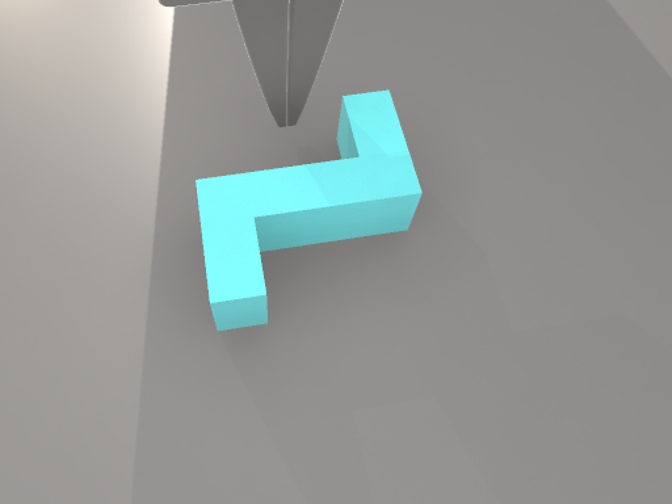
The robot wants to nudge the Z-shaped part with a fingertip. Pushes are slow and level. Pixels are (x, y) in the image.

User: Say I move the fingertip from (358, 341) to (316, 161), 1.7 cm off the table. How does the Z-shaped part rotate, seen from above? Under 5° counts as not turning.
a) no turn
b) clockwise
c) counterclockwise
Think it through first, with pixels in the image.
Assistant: In the image, it goes mostly up.
The center of mass is at (306, 206).
The push's line passes right of the center of mass.
Pushing up, right of the center of mass, turns it counterclockwise.
Answer: c
